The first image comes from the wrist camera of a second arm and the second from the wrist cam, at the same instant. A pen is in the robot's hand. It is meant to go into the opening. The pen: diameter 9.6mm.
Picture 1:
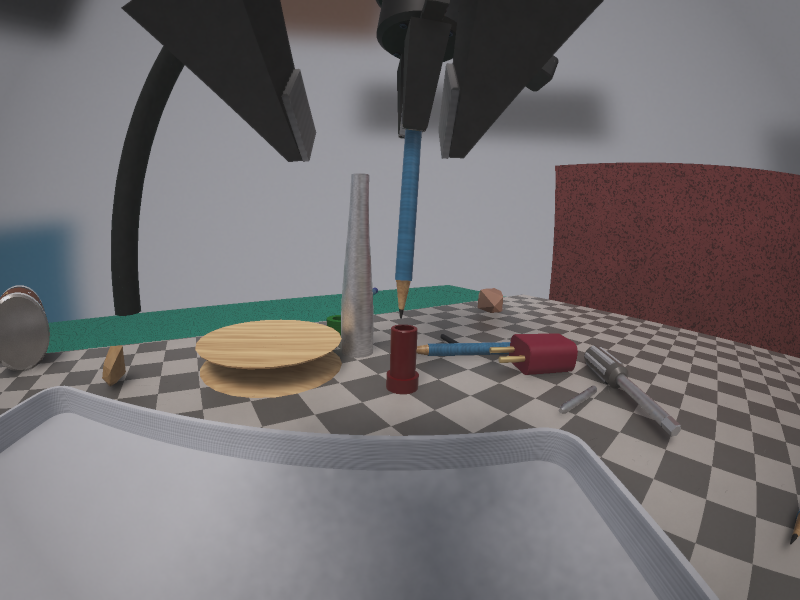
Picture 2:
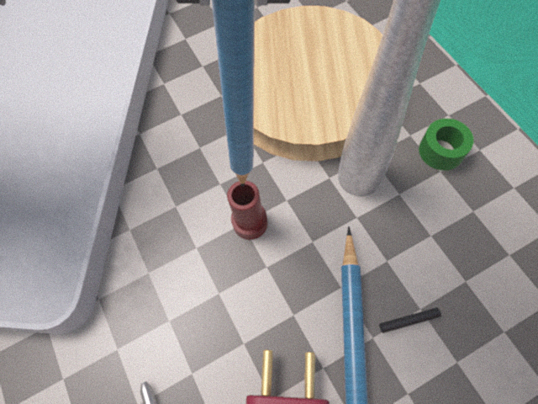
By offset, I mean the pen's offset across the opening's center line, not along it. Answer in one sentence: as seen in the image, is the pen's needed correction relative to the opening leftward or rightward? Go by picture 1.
Its needed correction is rightward.
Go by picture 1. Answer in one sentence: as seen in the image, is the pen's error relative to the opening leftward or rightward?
Its error is leftward.
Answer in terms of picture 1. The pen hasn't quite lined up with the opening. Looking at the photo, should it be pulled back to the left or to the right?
It should be pulled back to the right.
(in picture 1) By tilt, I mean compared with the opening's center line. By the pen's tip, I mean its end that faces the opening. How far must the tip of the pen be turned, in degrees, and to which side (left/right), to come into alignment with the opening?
2 degrees, right
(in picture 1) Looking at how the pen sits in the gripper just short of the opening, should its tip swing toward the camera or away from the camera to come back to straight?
Its tip should swing 5° away from the camera.
